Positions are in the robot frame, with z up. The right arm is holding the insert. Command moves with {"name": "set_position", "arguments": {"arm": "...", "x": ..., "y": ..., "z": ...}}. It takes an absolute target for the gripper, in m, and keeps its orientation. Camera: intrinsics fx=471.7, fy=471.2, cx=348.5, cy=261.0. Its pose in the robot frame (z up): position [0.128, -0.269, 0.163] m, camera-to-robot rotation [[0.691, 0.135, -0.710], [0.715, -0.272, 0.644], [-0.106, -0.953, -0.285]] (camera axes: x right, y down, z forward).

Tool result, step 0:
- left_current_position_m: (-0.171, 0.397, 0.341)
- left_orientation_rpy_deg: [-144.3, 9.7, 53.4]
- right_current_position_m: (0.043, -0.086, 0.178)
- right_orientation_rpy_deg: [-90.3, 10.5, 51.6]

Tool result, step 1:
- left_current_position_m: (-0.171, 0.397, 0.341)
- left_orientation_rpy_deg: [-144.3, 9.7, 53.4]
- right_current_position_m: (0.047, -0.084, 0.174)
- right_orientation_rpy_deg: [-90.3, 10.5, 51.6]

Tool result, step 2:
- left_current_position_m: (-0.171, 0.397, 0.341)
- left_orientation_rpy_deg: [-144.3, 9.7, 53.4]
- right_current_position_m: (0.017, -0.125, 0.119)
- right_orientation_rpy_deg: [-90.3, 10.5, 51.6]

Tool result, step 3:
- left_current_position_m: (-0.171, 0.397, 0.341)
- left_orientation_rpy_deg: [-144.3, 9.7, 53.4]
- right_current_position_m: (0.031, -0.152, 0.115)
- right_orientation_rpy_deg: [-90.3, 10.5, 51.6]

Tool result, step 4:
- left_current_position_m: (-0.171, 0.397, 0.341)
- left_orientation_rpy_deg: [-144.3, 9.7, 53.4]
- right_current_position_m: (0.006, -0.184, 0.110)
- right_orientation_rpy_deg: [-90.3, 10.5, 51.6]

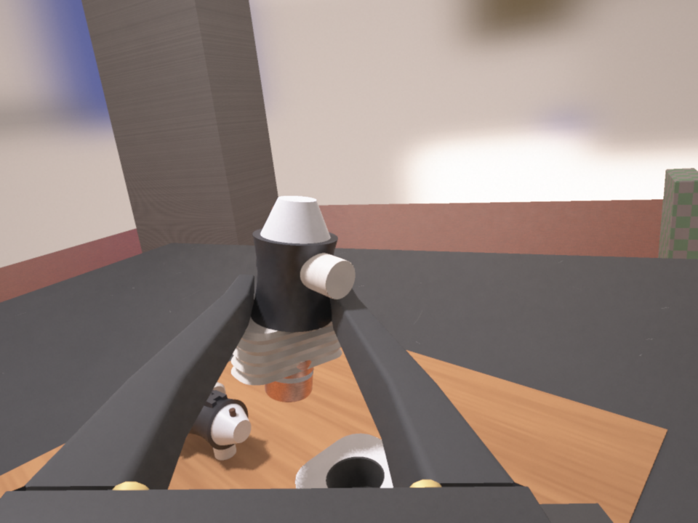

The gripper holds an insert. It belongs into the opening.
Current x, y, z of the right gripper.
(0.006, -0.184, 0.110)
